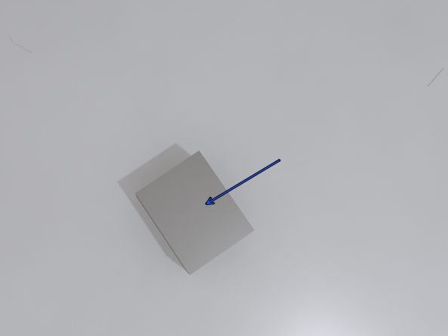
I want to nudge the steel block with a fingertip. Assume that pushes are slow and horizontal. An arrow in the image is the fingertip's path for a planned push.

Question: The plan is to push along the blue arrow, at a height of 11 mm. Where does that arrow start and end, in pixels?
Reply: From (279, 160) to (206, 203)

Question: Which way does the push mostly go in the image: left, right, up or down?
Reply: left

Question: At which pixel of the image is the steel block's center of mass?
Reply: (192, 212)

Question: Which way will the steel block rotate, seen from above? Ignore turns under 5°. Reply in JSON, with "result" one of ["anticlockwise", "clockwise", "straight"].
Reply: {"result": "straight"}
